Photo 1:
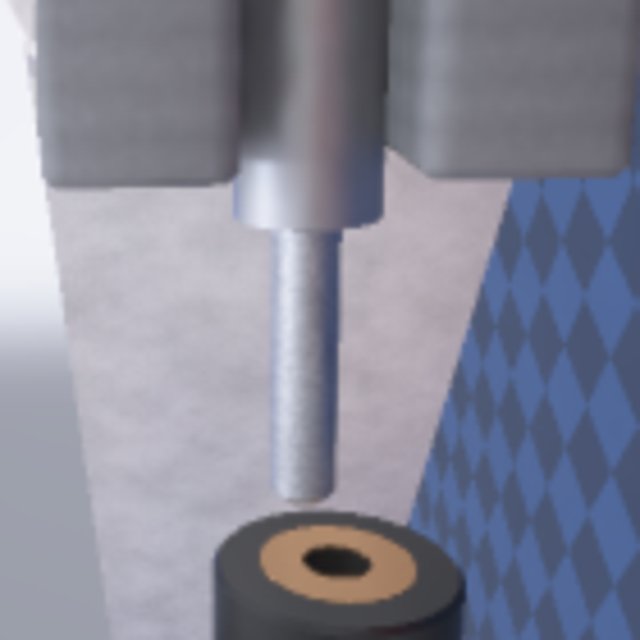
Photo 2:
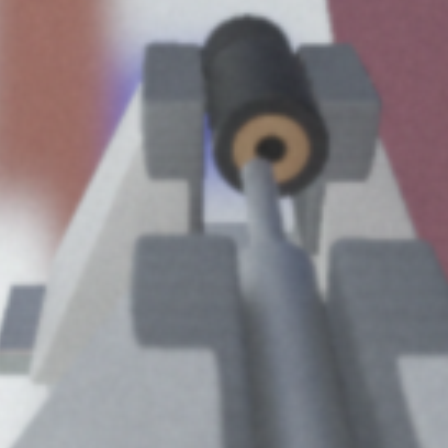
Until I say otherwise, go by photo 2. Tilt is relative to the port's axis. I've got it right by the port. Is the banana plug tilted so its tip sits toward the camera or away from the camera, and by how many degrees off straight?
Tip toward the camera, 2°
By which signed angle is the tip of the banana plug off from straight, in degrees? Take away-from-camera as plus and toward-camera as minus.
-2°
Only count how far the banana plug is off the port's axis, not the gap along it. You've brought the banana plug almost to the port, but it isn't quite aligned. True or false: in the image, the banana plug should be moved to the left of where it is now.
False
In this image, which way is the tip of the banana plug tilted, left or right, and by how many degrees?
Right, 2 degrees
